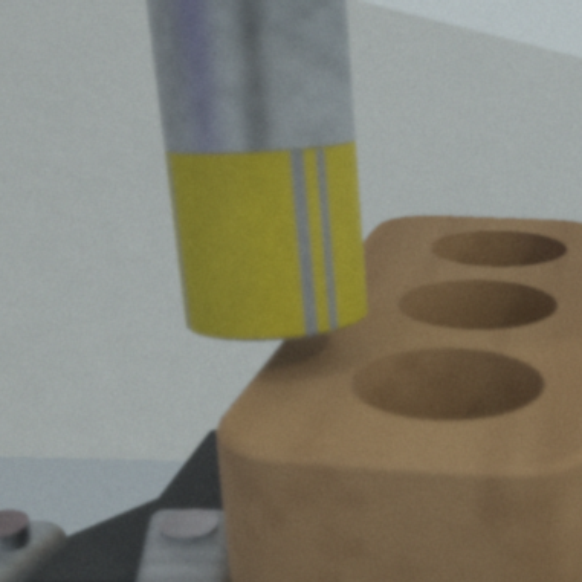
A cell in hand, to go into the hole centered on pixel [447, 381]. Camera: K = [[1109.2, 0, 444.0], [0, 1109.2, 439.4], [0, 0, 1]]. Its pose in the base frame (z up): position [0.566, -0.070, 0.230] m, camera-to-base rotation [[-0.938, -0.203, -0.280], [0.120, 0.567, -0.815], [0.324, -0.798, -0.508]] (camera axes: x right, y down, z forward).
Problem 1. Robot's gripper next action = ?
Tilt the cell's back end 2.1° right and 6.1° closer to the camera, pivoting on its leading end. Move the cell 13.0 mm right and 6.2 mm closer to the camera. Then slide it straight in.
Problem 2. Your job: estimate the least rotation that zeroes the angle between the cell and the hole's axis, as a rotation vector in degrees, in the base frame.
[-6, -2, 2]
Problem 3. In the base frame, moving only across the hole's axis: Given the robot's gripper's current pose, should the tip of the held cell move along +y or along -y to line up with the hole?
+y
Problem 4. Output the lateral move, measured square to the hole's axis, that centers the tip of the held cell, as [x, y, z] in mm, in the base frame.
[-11.8, 6.7, 5.0]
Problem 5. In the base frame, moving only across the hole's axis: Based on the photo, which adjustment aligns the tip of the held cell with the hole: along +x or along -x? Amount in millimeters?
-x, 11.8 mm
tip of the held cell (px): [278, 321]
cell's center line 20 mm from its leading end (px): [252, 55]
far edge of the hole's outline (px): [440, 347]
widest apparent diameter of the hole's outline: 193 px
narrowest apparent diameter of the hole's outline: 73 px
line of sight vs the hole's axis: 68.0°
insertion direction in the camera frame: [0.00, 0.91, 0.42]
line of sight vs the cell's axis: 77.5°
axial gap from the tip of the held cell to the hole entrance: 3.0 mm
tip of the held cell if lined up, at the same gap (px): [447, 343]
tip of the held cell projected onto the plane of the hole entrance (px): [280, 357]
